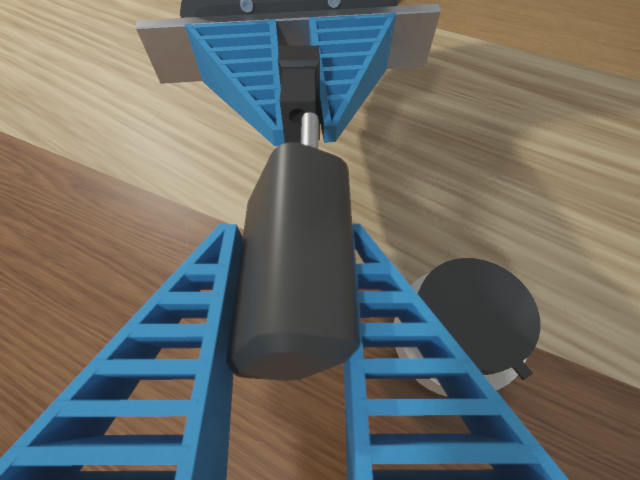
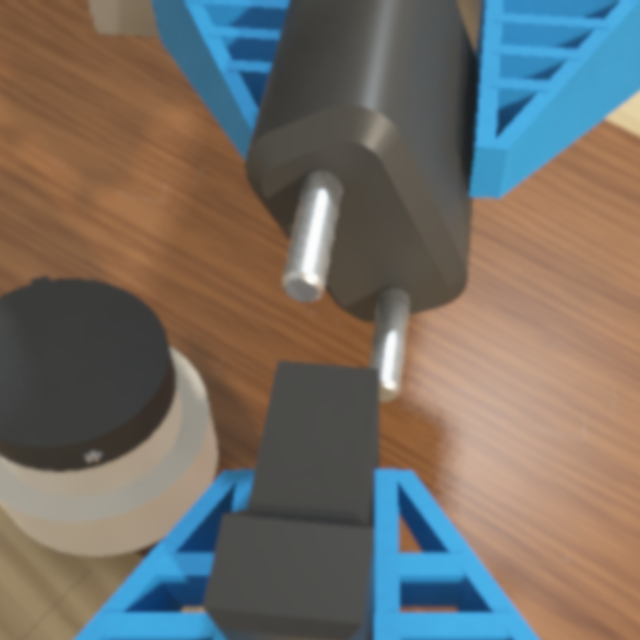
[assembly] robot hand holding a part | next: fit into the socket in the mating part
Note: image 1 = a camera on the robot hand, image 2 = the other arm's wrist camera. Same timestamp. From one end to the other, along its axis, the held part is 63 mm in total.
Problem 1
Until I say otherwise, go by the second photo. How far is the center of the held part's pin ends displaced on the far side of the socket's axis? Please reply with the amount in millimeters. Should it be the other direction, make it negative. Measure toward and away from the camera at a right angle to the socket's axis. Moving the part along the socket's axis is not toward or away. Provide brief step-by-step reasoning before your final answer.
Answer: The second photo: tip at [345, 346], socket at [337, 438]
The first photo: tip at [296, 142], socket at [299, 141]
Let g be the gap along the axis, d the offset away from the second photo's camera, and s the offset to the right in the second photo
s ≈ -0.6 mm
In the second photo it looks 10.4 mm out along the axis: 0.86 g - 0.51 d = 10.4
In the first photo it looks 0.5 mm out along the axis: 0.67 g + 0.72 d + 0.16 s = 0.5
Solving: g = 8.1 mm, d = -6.7 mm
Answer: -6.7

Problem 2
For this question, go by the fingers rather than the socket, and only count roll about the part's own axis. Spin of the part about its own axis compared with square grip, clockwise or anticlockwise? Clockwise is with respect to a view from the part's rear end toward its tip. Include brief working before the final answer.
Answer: Across its tip, its midline runs from [329, 350] to [362, 343]
Square in the fingers, that would run from [327, 345] to [364, 348]
So it's rolled about 26° clockwise
Answer: clockwise

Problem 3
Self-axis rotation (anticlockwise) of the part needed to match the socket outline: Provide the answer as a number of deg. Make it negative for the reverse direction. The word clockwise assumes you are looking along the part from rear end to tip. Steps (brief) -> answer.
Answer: Across its tip, its midline runs from [329, 350] to [362, 343]
Matched to the socket, that would run from [327, 345] to [364, 348]
So it's rolled about 26° clockwise
Answer: 26

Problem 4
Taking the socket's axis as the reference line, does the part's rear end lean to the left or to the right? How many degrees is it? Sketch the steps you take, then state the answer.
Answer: Tip at [345, 346]
50 mm back along its center line: [389, 72]
If it were straight, that would be at [389, 72]
The difference has a component of 0.0 px to the right
At about 6.93 px/mm, that's 0.0 / 6.93 = 0.0 mm
Its rear end leans asin(0.0 / 50) = 0° that way
Answer: 0°

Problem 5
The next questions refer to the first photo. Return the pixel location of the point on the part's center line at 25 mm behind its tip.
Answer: [293, 211]

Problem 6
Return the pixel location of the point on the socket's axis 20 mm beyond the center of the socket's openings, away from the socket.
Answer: [297, 189]

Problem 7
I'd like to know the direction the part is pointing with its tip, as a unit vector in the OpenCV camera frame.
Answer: [0.00, -0.85, 0.52]

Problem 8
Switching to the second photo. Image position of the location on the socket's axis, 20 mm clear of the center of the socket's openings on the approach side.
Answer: [357, 307]

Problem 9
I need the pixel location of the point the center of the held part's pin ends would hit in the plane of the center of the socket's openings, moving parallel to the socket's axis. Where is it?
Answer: [336, 406]

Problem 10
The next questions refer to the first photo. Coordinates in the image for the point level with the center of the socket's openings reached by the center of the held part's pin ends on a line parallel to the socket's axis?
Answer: [297, 123]
